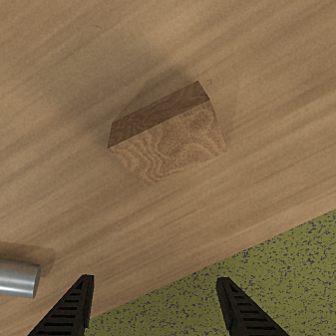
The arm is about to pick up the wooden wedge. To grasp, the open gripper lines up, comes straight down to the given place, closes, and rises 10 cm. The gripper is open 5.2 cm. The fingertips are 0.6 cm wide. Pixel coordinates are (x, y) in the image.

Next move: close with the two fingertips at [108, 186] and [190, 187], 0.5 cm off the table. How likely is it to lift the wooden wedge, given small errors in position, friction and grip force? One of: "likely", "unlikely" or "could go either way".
unlikely
